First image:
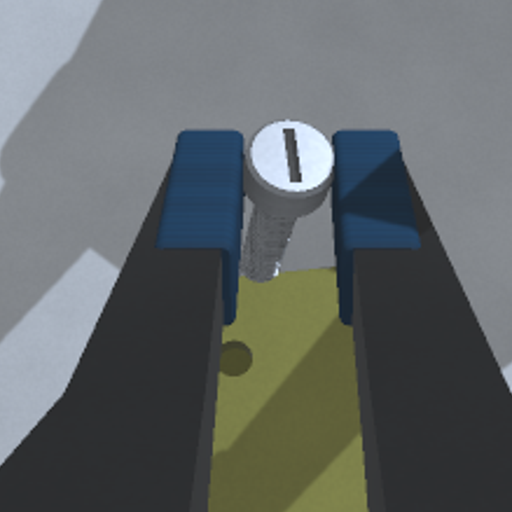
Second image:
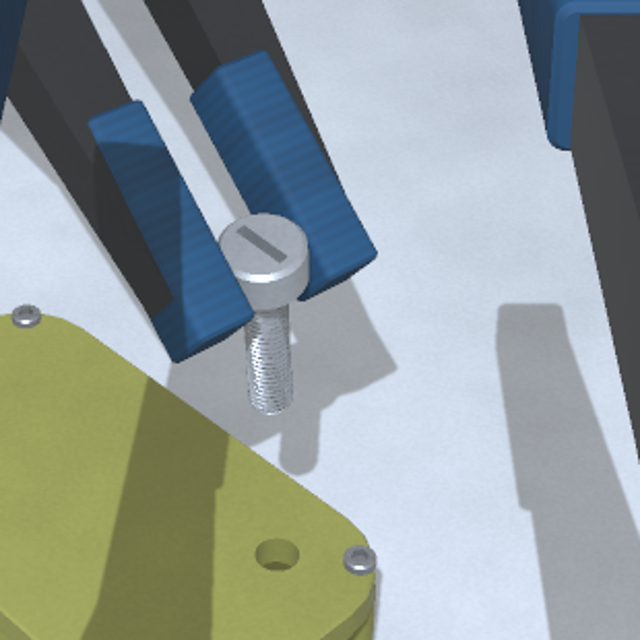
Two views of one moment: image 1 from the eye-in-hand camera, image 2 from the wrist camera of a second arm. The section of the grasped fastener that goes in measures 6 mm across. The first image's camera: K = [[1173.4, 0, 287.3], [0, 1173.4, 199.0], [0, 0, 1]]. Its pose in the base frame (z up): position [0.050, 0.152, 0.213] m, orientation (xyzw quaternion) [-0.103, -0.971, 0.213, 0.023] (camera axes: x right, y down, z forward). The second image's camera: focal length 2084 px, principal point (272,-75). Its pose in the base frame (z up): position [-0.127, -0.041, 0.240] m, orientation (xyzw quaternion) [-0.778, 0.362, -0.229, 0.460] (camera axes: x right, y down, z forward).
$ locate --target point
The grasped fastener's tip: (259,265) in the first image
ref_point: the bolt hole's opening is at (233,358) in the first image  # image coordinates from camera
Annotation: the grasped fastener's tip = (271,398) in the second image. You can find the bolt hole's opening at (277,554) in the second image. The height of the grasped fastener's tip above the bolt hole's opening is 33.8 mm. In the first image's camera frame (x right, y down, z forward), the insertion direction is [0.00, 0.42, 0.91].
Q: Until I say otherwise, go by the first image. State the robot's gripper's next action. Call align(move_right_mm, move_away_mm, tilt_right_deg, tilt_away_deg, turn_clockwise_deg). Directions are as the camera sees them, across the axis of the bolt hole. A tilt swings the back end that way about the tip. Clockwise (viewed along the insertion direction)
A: align(-5.4, -3.0, -10, -5, 0)
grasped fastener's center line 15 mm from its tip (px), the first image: (274,213)
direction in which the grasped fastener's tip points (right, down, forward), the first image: [-0.16, 0.50, 0.85]
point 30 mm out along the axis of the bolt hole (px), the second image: (282,390)
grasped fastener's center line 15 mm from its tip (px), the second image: (266,322)
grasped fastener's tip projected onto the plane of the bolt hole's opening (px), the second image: (265,585)
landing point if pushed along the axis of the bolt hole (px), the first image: (263,338)
